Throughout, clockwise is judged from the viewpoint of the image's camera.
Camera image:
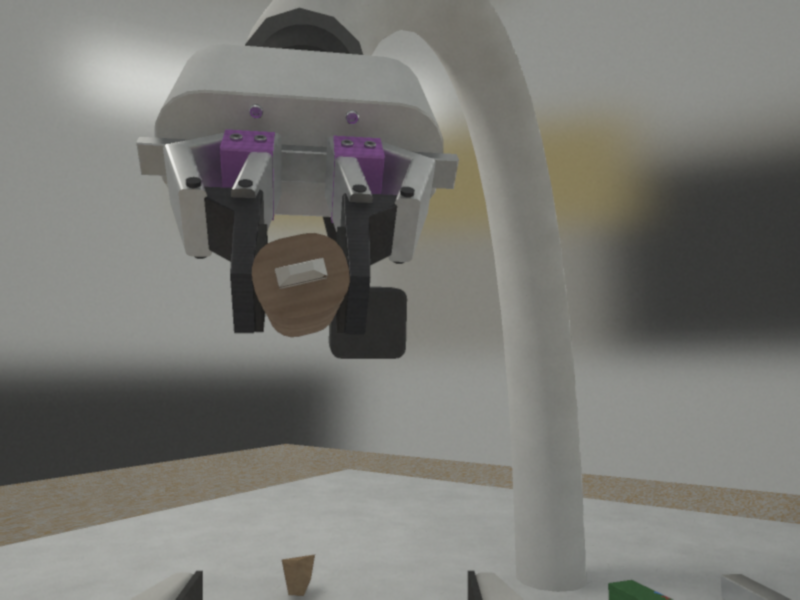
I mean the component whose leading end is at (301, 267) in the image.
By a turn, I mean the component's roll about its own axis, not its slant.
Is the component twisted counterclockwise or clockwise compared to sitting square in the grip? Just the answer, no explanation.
counterclockwise
